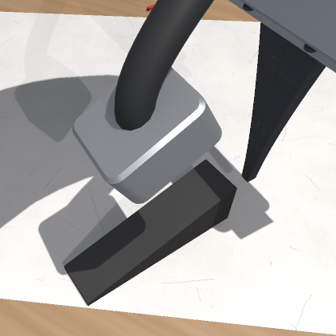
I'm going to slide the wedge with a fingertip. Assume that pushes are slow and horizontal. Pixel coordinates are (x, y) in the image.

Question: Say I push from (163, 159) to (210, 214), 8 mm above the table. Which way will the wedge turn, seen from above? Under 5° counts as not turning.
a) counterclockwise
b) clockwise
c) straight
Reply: b
